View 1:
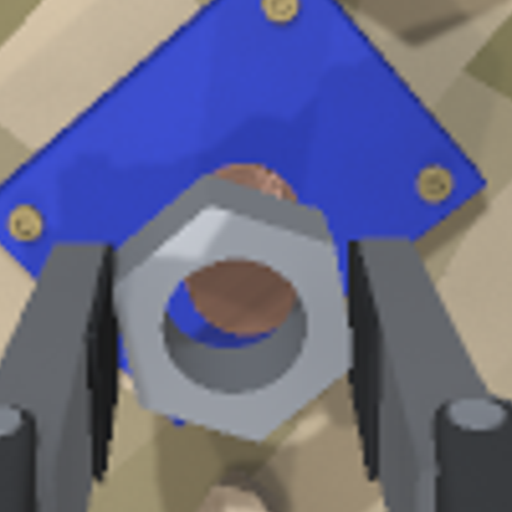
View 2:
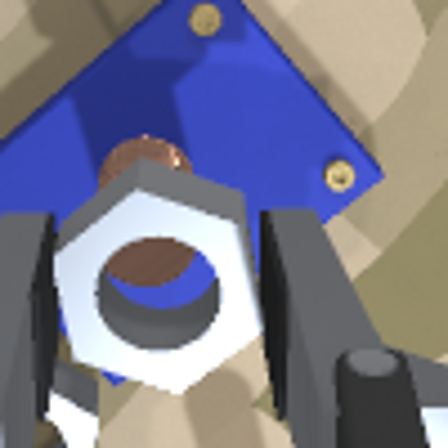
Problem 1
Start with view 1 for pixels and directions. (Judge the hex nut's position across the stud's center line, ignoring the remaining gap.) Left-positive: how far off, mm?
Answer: 2.2 mm

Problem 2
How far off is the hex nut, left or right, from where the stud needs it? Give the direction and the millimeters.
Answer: 2.2 mm left

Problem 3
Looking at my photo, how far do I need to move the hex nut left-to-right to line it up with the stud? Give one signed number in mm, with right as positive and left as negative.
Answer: +2.2 mm
